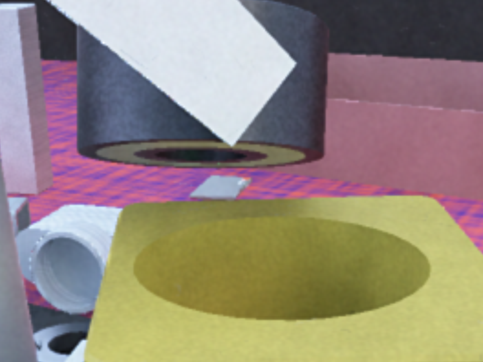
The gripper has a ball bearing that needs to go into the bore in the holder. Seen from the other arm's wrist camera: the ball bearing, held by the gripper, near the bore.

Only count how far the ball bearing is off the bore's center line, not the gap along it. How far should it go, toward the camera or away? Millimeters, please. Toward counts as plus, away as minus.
+30.0 mm

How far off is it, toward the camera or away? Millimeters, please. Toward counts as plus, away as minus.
-30.0 mm

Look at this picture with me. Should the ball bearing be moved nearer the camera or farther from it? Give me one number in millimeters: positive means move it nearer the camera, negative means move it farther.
+30.0 mm

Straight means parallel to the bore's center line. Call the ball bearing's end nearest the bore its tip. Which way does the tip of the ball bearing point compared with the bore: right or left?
Left

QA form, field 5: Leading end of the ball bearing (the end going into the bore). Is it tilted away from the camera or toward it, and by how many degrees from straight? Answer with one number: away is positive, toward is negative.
-20°

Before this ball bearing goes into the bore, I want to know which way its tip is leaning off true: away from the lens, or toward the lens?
Toward the lens

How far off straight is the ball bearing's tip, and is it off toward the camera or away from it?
20°, toward the camera

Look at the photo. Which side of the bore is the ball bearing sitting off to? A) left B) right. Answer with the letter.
A

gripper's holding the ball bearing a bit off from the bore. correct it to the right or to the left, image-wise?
to the right
